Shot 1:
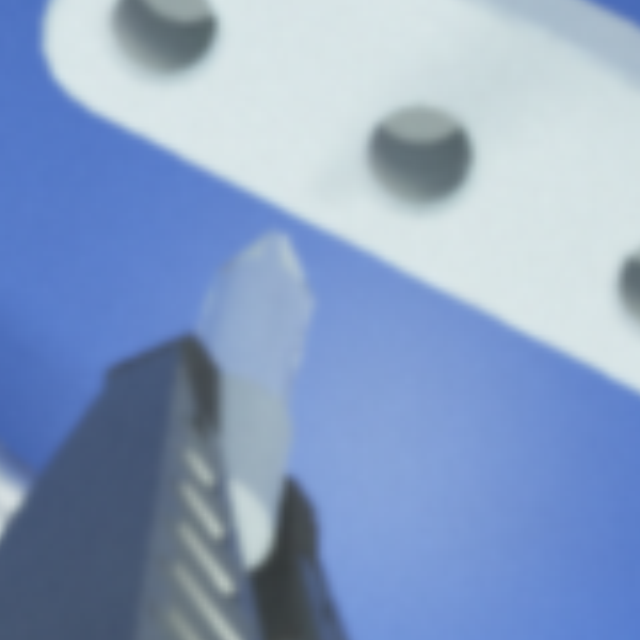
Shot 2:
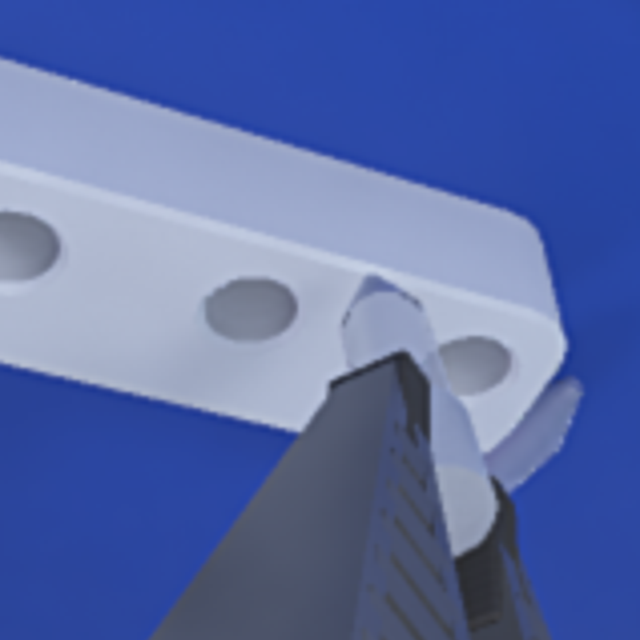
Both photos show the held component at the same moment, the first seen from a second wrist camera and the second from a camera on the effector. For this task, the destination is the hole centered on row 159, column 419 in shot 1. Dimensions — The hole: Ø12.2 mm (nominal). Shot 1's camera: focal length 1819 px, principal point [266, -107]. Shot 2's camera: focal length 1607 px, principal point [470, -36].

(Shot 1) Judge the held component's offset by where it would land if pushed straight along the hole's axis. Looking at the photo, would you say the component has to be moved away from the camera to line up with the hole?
No
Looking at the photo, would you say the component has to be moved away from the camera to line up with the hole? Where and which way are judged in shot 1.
No
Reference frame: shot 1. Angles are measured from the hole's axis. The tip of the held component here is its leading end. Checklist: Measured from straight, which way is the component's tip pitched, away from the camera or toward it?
The tip is pitched 11° toward the camera.
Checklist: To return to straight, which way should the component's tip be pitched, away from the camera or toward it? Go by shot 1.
The tip should be pitched 11° away from the camera.
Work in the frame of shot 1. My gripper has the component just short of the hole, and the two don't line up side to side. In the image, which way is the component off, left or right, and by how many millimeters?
Left, 15 mm
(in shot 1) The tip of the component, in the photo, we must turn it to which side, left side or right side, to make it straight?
left
